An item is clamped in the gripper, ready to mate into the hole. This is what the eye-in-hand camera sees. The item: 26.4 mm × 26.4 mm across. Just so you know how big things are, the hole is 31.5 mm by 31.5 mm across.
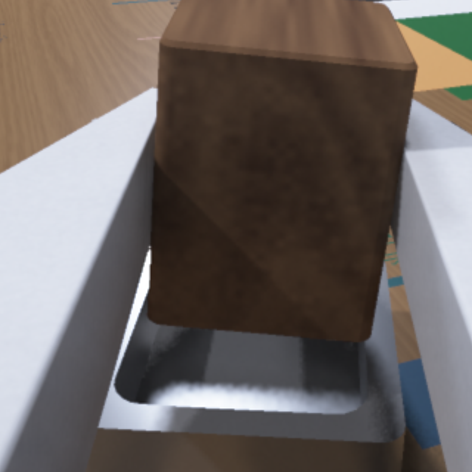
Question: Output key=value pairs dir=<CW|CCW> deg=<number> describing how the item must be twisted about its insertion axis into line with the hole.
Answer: dir=CW deg=2.9
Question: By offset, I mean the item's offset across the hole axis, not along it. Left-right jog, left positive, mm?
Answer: 1.7 mm
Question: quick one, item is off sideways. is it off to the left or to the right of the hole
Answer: to the right
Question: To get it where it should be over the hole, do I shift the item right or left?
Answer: left
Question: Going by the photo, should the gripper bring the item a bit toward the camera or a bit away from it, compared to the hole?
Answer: A bit away from the camera, 1.6 mm.
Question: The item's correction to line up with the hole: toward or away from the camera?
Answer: Away
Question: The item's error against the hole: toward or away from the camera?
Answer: Toward
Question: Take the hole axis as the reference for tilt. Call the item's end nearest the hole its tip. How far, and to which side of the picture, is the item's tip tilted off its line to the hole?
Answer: 5.2° to the left
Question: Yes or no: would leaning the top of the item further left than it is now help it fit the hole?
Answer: yes
